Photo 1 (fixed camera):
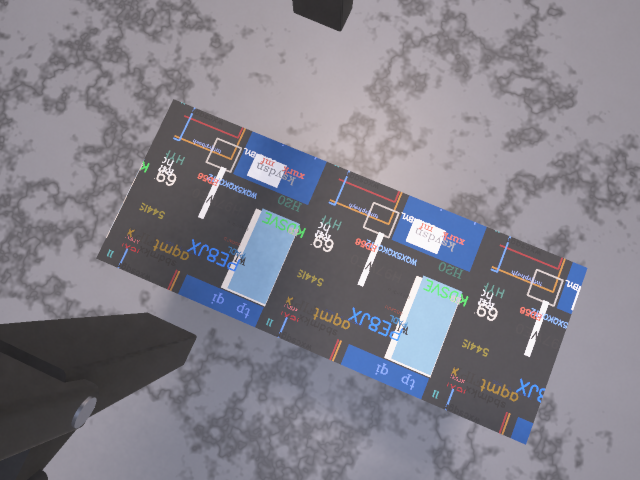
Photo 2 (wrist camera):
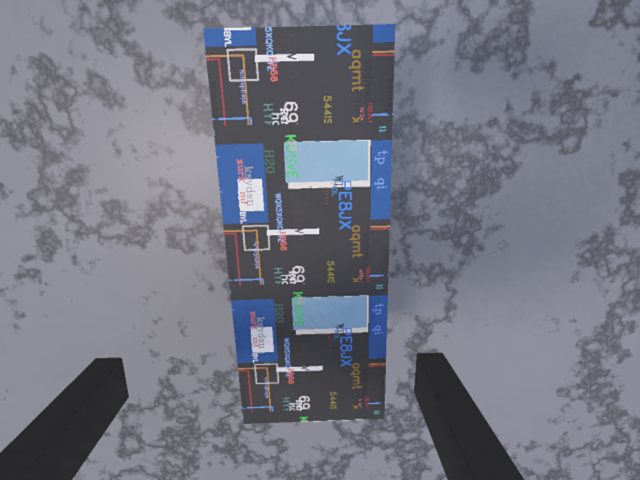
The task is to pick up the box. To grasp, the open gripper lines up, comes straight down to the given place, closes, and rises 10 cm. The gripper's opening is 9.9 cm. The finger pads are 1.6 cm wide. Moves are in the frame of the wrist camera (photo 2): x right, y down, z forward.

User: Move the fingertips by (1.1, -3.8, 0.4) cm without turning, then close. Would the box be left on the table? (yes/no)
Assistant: yes
